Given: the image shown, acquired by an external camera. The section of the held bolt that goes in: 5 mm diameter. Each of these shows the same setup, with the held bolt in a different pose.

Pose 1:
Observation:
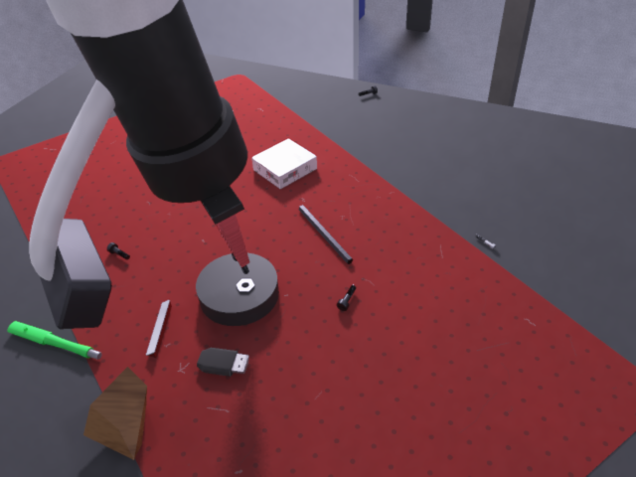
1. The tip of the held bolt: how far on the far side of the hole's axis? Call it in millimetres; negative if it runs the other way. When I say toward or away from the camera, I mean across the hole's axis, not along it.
1.0
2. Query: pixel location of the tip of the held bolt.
(246, 271)

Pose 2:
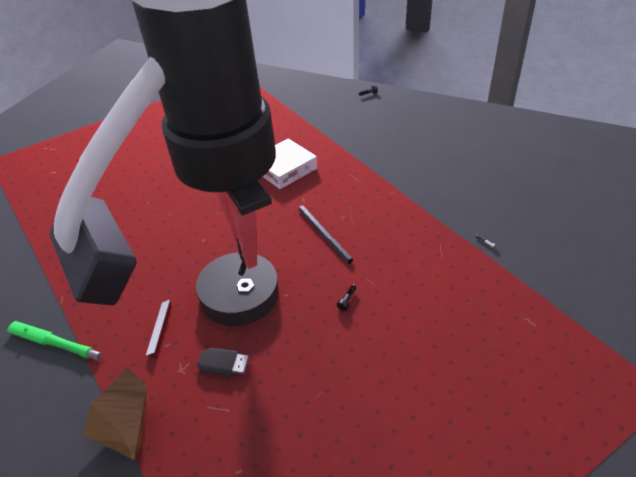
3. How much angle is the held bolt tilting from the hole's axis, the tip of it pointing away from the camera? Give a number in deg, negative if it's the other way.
9.4
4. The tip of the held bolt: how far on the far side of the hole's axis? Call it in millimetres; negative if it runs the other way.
0.4
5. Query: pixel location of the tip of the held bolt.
(241, 273)

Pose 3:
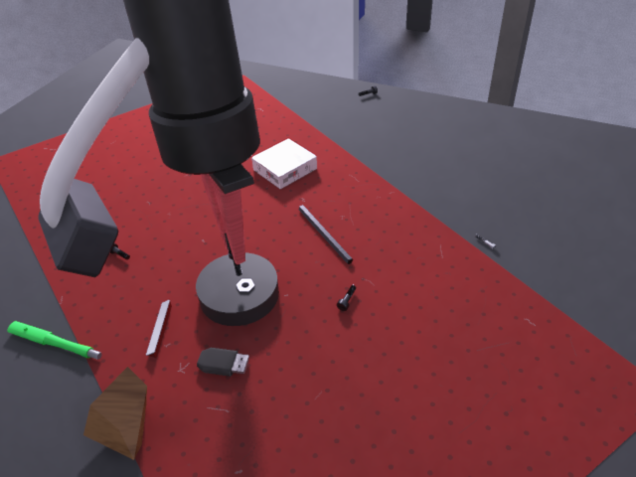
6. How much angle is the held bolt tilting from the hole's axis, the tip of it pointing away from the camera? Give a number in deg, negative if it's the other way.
-4.1
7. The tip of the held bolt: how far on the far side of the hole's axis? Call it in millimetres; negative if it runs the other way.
2.9
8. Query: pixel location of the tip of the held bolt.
(239, 274)

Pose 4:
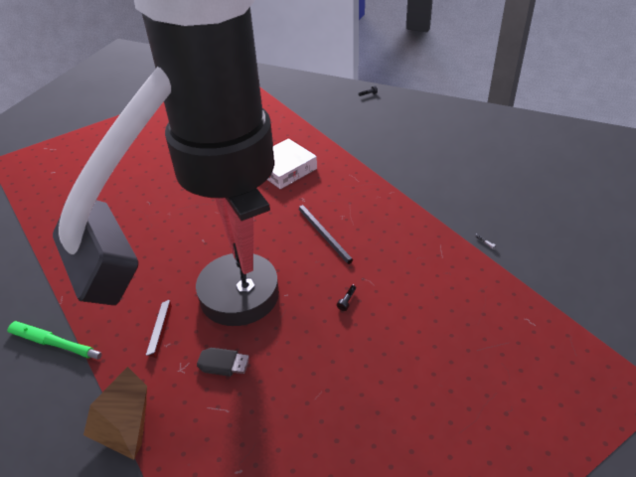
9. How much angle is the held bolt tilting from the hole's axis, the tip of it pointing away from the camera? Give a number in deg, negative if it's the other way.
-0.9
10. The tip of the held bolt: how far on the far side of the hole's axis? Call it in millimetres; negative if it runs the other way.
3.5
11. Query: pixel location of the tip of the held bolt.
(243, 281)

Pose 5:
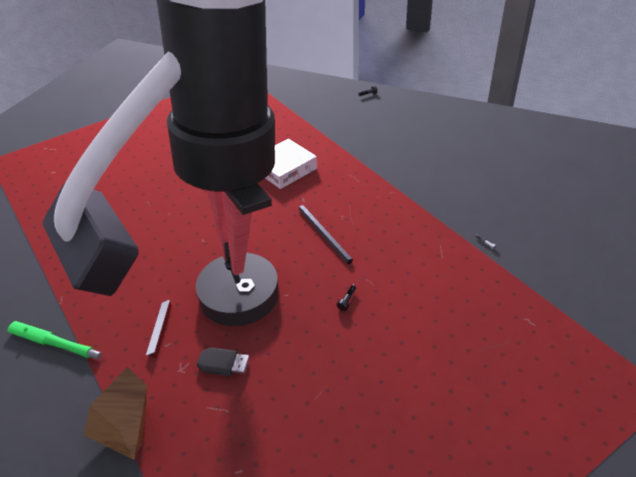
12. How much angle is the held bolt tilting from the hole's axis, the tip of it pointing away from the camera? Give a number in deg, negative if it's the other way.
2.2
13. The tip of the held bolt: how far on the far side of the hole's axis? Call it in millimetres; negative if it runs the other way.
-1.4
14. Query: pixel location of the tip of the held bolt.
(238, 281)

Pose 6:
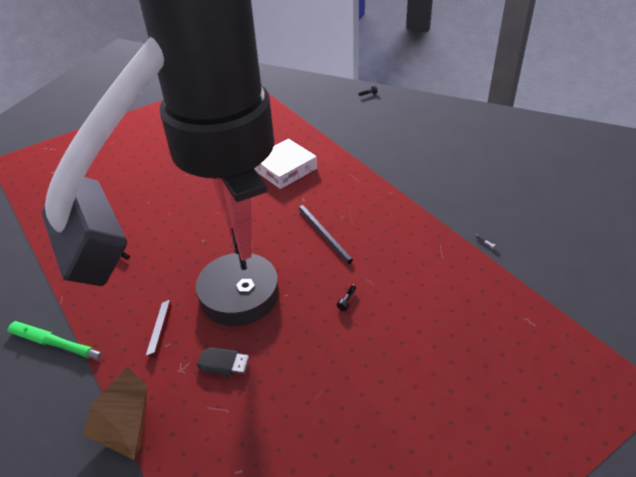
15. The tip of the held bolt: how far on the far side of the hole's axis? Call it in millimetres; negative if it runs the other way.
0.4
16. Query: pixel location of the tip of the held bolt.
(244, 268)

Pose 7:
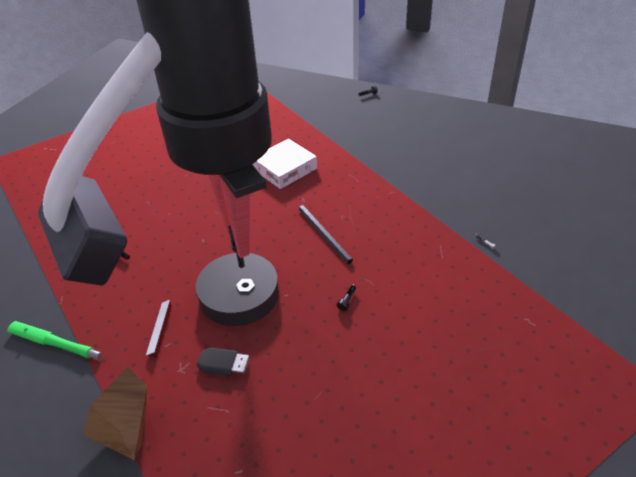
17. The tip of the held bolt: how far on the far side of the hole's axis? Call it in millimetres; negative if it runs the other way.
0.0
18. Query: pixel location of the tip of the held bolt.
(241, 266)

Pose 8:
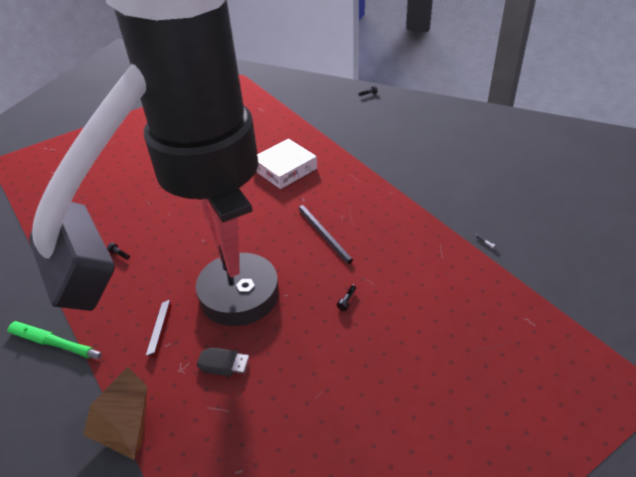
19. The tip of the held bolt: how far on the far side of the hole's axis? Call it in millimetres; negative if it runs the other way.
-2.3
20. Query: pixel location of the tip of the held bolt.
(231, 283)
